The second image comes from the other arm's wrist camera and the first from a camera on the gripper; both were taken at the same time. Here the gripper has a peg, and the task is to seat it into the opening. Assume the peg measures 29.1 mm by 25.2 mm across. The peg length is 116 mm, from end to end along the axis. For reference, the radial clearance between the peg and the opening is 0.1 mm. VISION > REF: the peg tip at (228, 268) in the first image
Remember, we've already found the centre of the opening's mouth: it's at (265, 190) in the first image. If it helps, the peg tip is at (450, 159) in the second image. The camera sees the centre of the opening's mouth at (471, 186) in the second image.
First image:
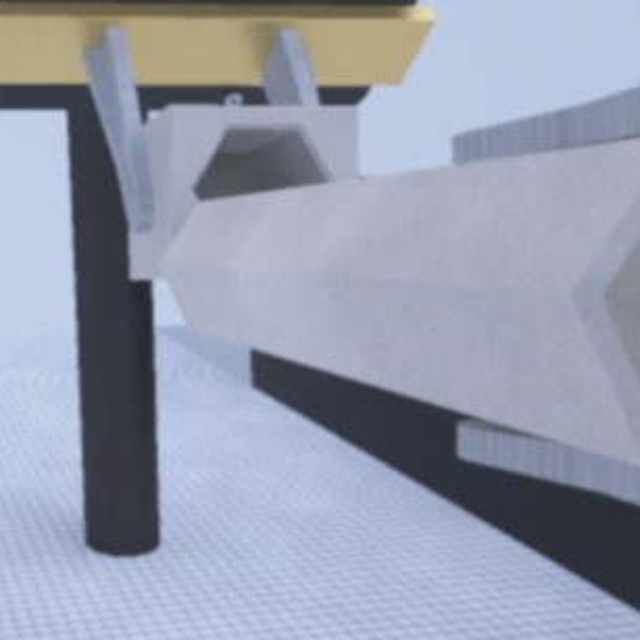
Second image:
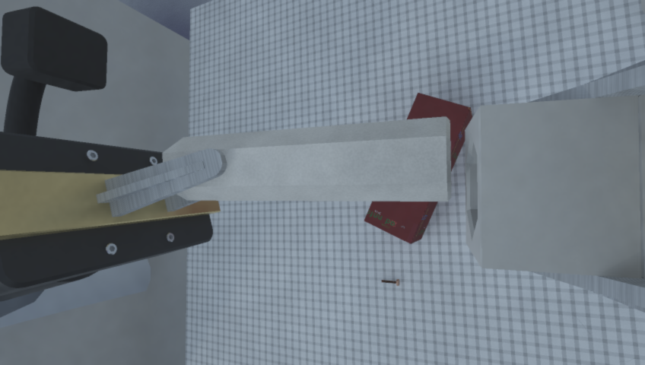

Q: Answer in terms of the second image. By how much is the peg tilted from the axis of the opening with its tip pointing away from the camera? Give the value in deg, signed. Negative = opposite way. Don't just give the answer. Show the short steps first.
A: If it were straight, the peg would be seen about 87° from end-on
It's seen about 90° from end-on
Its tail end leans 90 - 87 = 3° farther from the camera, so its tip points closer to the camera
Final answer: -3

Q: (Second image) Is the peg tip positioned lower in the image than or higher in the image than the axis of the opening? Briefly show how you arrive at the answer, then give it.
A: Tip at (450, 159), opening at (471, 186)
Gap along the axis ≈ 4.7 mm
Pushed straight in, it lands at (465, 158)
Its miss has a component of 27.6 px up in the image
Scale that way ≈ 3.18 px/mm
Offset = 27.6 / 3.18 = 8.7 mm
Final answer: Higher

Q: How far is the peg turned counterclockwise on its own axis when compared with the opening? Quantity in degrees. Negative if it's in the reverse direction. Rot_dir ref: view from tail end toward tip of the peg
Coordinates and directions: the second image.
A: -5

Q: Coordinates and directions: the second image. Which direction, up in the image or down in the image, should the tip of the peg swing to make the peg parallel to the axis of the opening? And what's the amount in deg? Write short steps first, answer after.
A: Tip at (450, 159)
50 mm back along its center line: (315, 164)
If it were straight, that would be at (312, 162)
The difference has a component of 1.6 px down in the image
At about 2.57 px/mm, that's 1.6 / 2.57 = 0.6 mm
Its tail end leans asin(0.6 / 50) = 1° that way, so its tip points up in the image
Final answer: Down, 1°

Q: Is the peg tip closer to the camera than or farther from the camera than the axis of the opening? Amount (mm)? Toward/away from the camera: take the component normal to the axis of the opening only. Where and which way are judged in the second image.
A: Farther, 16.5 mm

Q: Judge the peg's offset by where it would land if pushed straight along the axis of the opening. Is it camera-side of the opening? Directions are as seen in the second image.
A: No.

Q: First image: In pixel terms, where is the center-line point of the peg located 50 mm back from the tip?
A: (347, 277)

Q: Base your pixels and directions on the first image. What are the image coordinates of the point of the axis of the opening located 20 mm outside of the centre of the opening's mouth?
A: (305, 177)

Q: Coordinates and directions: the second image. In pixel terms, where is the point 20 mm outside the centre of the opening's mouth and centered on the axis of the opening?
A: (401, 186)

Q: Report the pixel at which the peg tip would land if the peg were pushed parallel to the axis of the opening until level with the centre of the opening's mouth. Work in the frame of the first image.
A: (220, 268)
